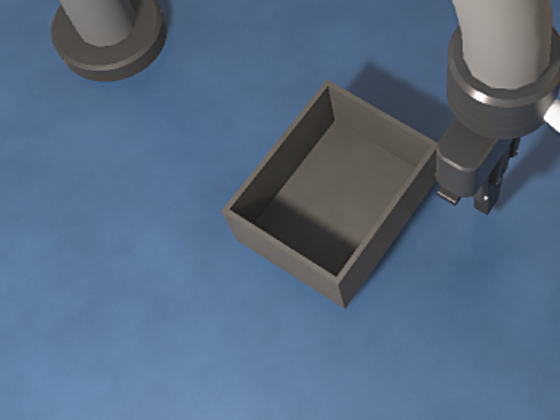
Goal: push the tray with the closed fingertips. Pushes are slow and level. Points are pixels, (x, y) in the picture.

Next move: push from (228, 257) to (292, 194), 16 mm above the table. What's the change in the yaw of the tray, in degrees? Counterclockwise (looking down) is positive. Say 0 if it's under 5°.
-18
